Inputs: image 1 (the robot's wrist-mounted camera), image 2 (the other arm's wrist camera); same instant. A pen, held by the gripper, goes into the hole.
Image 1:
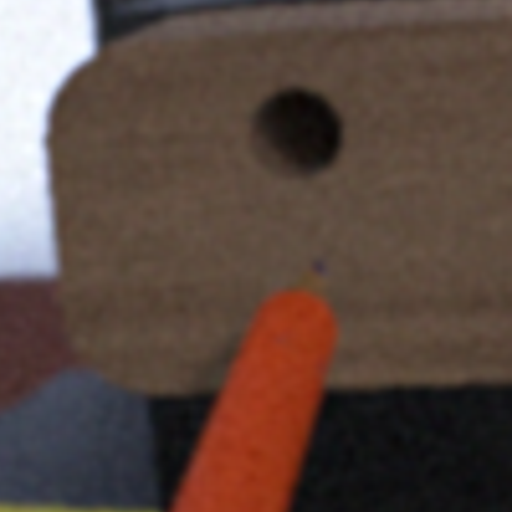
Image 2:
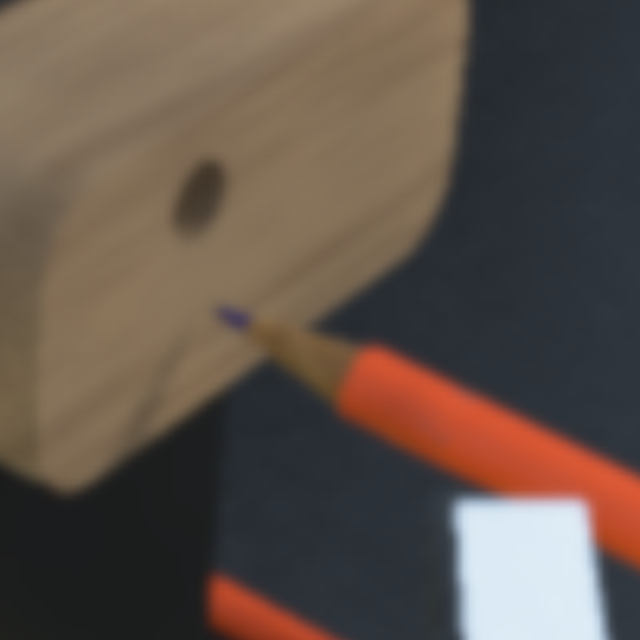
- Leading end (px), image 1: (318, 265)
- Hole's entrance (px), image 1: (296, 134)
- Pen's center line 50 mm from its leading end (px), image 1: (238, 487)
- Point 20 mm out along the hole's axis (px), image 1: (255, 171)
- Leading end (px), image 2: (216, 309)
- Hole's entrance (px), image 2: (199, 201)
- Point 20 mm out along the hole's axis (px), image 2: (362, 267)
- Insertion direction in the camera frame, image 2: [-0.82, -0.36, 0.45]
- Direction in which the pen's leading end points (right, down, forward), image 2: [-0.83, -0.42, 0.37]
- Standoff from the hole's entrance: 2 mm
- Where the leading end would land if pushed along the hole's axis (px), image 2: (201, 303)
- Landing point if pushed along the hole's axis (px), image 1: (322, 261)
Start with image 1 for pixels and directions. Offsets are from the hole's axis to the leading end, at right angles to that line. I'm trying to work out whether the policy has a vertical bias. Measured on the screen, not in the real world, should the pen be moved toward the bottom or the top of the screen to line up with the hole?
Top
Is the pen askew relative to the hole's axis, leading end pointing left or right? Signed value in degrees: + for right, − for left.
-2.4
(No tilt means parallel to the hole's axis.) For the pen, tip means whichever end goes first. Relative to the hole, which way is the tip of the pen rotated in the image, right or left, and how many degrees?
Left, 2.4 degrees
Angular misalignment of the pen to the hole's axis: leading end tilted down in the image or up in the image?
Up
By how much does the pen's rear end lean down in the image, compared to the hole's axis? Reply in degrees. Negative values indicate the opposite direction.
5.8
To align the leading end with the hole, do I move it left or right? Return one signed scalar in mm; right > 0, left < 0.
-2
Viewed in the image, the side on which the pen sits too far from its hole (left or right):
Right
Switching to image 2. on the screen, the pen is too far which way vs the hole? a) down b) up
a
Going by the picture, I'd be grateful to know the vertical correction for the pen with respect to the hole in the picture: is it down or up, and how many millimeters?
Up, 10 mm
